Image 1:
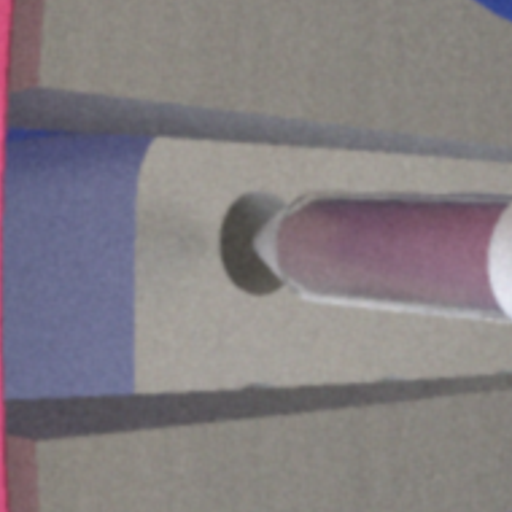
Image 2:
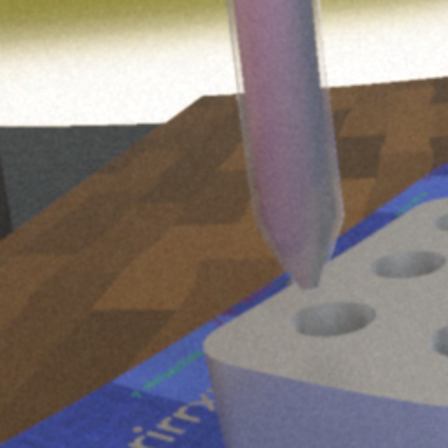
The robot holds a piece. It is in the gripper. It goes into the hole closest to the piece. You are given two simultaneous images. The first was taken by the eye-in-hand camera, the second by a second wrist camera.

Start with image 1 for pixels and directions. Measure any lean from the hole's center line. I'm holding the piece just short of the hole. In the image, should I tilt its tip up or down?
Down
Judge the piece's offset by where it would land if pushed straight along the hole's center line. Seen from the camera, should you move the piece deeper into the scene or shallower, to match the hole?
Deeper
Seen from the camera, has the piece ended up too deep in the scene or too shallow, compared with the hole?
Too shallow
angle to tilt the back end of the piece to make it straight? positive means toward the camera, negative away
-2.9°
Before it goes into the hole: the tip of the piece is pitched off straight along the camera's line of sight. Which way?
Away from the lens
